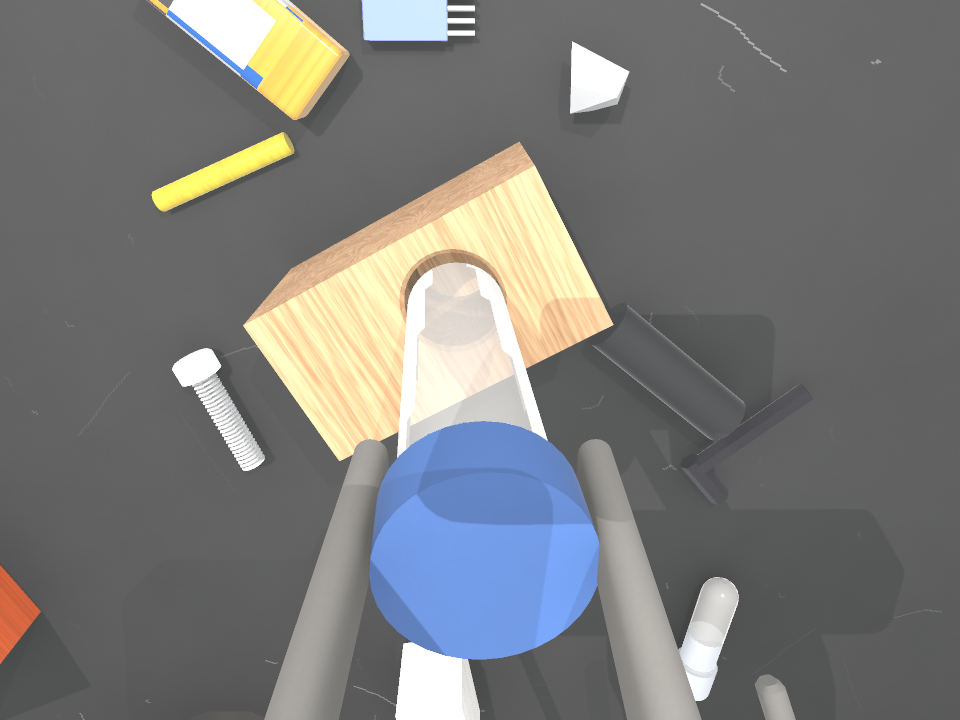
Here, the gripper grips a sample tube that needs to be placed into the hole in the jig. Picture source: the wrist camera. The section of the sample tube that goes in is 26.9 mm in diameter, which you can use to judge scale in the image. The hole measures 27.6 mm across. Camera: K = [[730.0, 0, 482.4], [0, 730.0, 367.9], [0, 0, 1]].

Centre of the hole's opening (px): (453, 301)
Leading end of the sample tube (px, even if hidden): (456, 308)
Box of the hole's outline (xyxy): [404, 254, 501, 347]
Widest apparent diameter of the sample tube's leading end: 87 px
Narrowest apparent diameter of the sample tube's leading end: 82 px
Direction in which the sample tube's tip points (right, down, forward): [-0.07, -0.41, 0.91]
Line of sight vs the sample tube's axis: 19°
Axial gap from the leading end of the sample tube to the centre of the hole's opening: 0.0037 m
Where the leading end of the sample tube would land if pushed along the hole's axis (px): (456, 304)
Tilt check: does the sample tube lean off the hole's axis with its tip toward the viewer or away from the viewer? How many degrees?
1° toward
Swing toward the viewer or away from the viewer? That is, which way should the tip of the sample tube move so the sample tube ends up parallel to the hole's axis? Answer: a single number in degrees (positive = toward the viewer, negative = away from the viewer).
-1
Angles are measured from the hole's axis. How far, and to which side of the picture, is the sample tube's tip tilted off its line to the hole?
3° to the left
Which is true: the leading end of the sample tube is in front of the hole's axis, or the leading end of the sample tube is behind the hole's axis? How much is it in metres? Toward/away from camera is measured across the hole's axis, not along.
0.0008 m behind
